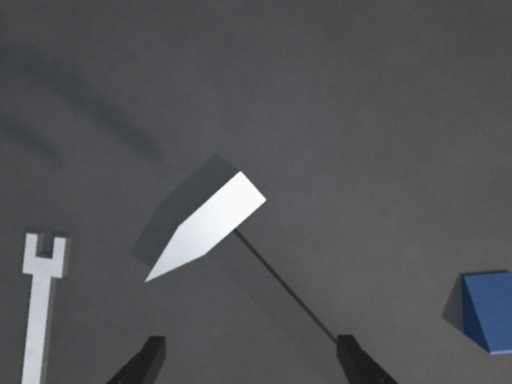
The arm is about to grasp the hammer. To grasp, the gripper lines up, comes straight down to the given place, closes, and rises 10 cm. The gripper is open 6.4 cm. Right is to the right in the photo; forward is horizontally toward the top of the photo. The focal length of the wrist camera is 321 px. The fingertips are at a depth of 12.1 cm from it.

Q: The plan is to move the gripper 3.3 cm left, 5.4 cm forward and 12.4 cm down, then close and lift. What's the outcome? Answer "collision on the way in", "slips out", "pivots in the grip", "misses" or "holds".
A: collision on the way in

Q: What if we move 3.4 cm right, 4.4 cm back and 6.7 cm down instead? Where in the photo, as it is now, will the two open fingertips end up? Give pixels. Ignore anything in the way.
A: (254, 356) and (362, 355)

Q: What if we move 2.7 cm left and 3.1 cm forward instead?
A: (91, 265) and (266, 265)

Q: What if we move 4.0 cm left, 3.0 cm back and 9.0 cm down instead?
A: (142, 316) and (239, 316)

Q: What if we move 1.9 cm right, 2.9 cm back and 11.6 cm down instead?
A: (233, 298) and (319, 298)
